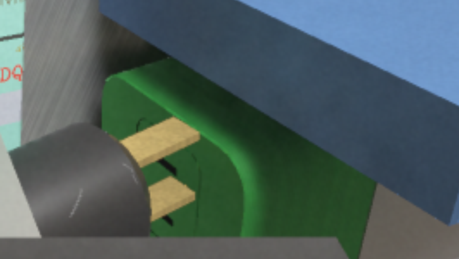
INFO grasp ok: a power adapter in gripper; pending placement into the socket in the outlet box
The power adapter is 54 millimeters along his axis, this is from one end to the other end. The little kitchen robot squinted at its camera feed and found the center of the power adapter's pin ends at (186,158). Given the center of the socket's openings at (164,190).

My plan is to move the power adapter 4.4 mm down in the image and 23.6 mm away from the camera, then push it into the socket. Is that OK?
No. Tilt the power adapter's rear end 5° up in the image and 3° away from the camera, pivoting on its tip. Then make that move, and push it straight in.
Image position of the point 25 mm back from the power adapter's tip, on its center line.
(69,214)
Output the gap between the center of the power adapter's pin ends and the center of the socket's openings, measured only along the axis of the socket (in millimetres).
7.3 mm
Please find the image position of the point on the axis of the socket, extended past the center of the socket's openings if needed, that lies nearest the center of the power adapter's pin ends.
(134,201)
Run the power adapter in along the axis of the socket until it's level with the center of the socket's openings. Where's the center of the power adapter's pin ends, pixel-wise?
(220,146)
